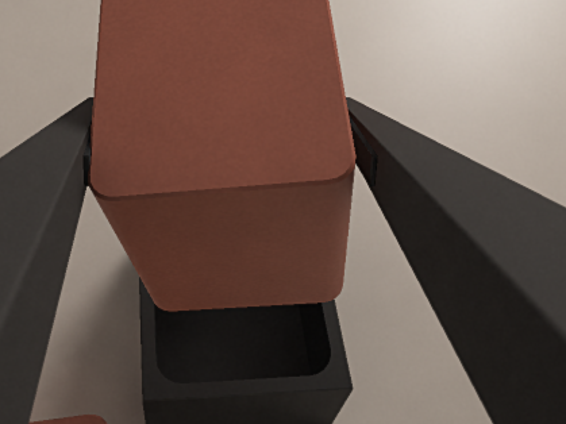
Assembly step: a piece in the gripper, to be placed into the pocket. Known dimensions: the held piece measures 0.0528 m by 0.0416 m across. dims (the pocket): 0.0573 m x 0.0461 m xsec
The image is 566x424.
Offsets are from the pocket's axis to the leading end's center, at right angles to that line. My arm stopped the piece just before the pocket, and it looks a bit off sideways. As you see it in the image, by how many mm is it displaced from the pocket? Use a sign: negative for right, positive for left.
+1.2 mm

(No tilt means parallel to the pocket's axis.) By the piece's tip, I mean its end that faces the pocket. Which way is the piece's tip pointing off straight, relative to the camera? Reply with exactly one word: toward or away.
away

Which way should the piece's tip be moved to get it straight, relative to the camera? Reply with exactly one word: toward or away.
toward

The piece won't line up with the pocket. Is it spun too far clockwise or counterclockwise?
It's spun 3.4° too far clockwise.

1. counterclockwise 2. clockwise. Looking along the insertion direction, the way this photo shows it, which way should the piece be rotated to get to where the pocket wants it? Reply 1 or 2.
1

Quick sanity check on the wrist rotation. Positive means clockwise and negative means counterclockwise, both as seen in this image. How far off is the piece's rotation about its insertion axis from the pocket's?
3.4°

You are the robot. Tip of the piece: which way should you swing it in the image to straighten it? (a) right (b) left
b

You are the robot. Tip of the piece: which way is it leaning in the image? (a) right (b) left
a
